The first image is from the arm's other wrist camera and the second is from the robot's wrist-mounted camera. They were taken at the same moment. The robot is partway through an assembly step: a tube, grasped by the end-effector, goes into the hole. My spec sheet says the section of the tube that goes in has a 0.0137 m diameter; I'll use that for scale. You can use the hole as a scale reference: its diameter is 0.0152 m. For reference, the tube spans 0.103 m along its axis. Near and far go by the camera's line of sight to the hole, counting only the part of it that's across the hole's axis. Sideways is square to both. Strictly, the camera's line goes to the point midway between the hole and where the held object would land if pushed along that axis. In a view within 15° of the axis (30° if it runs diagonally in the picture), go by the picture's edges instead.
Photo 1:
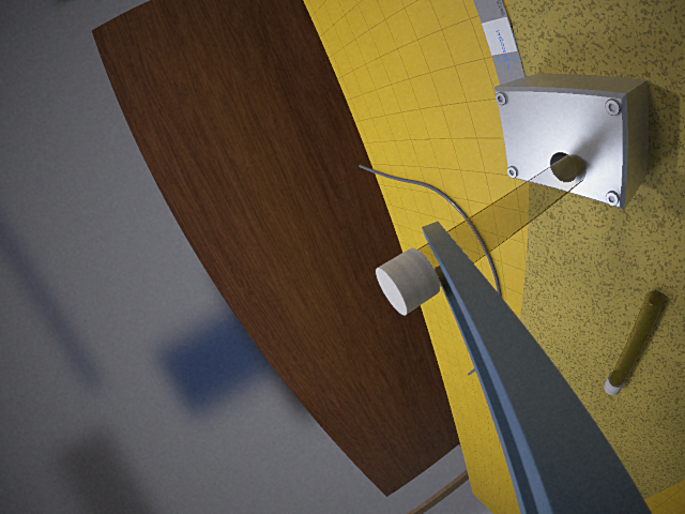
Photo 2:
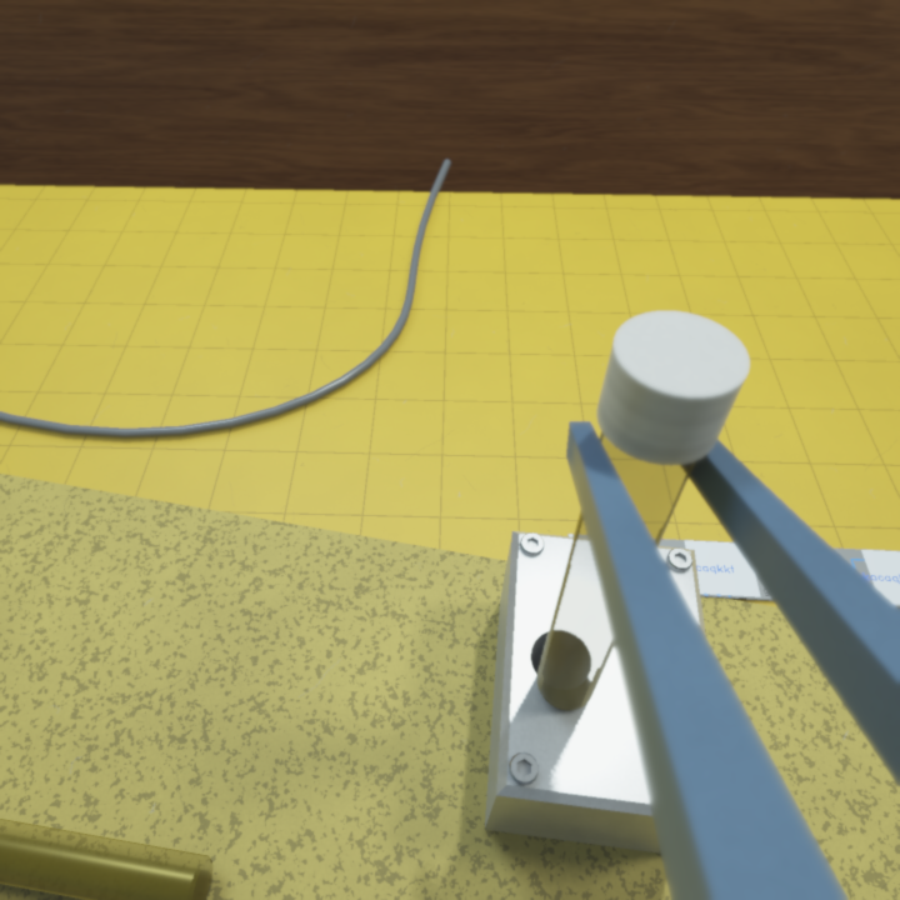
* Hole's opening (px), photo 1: (563, 167)
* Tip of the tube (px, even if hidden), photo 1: (574, 168)
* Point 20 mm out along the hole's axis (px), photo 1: (543, 183)
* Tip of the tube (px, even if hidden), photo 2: (565, 683)
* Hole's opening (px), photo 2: (560, 658)
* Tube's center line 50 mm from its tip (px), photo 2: (603, 574)
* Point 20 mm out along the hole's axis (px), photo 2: (574, 626)
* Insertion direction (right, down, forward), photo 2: [0.00, 0.61, 0.79]
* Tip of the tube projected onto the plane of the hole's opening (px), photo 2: (564, 684)
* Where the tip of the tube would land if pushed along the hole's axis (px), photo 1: (574, 168)

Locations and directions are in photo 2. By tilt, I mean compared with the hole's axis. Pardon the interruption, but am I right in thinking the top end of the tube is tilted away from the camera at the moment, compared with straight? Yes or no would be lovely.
Yes

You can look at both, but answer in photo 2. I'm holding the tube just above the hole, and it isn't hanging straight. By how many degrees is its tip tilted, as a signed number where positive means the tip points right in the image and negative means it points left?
2°

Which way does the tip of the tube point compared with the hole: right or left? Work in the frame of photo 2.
Right

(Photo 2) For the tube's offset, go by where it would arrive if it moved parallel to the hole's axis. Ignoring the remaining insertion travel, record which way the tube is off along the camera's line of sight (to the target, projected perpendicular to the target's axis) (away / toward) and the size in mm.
Toward, 5.4 mm

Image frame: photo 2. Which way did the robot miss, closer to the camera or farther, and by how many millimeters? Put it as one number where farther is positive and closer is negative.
-5.4 mm

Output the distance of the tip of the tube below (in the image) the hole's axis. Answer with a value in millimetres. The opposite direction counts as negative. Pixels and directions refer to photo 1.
3.5

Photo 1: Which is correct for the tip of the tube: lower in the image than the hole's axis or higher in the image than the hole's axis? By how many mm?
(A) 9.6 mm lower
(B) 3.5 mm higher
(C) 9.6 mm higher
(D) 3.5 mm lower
D
